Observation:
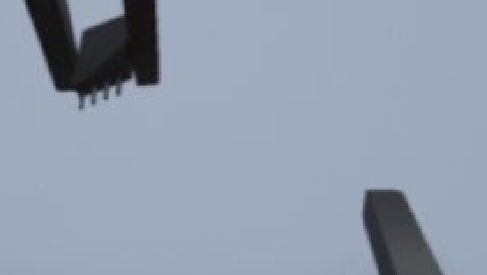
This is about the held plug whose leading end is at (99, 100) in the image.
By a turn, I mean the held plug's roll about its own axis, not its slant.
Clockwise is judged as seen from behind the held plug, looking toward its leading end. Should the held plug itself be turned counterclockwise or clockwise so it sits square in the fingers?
counterclockwise
